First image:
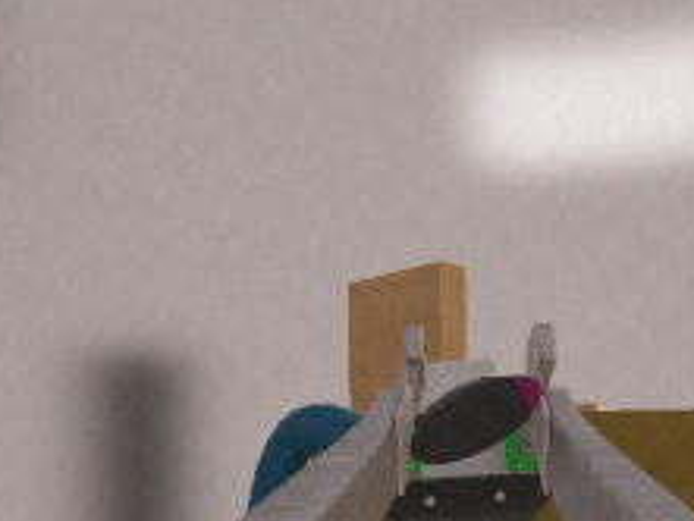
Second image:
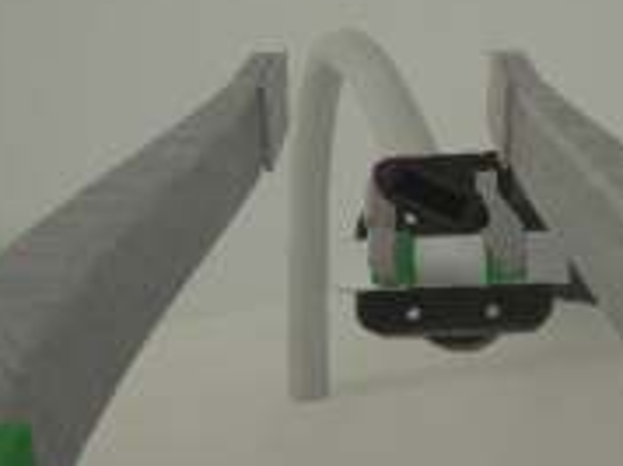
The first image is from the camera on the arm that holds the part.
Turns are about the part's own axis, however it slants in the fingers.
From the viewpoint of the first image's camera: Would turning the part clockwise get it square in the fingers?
yes
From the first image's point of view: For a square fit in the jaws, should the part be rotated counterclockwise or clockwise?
clockwise
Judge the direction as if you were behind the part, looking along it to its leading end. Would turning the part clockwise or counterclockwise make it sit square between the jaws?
clockwise
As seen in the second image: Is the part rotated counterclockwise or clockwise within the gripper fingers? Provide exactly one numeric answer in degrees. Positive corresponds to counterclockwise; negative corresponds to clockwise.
-28
